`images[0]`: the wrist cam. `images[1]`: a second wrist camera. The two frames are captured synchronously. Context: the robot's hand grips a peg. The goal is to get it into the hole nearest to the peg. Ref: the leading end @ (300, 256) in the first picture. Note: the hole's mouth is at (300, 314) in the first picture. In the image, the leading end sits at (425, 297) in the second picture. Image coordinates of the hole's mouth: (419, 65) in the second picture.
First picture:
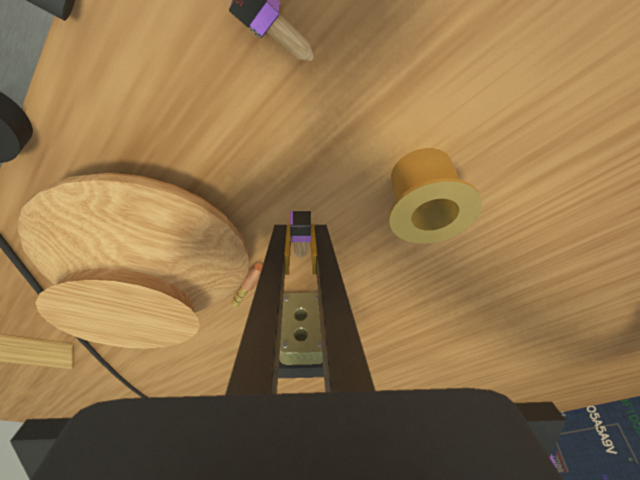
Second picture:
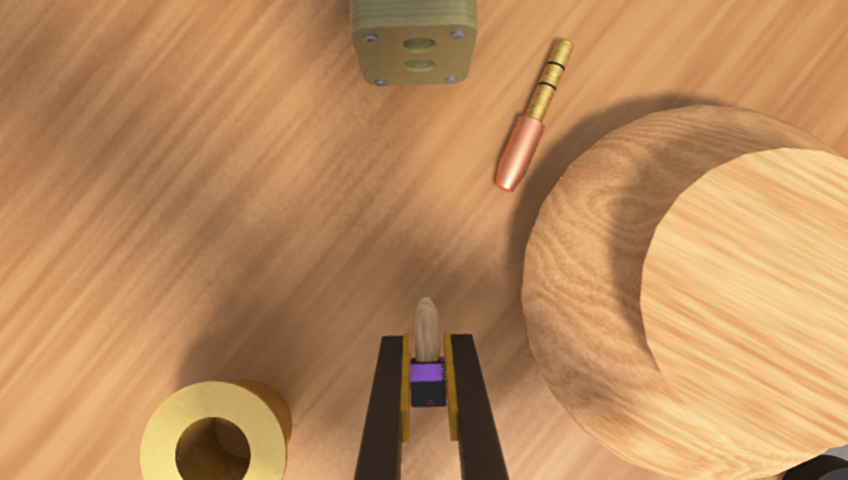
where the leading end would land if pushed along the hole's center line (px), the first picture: (301, 315)
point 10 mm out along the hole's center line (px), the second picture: (420, 97)
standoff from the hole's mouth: 71.6 mm
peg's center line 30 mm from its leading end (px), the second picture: (428, 396)
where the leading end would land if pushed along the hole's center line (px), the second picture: (419, 64)
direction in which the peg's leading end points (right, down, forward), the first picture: [-0.04, 0.63, 0.77]
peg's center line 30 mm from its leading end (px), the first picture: (300, 220)
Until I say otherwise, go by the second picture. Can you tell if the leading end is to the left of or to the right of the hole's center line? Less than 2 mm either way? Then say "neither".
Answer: neither
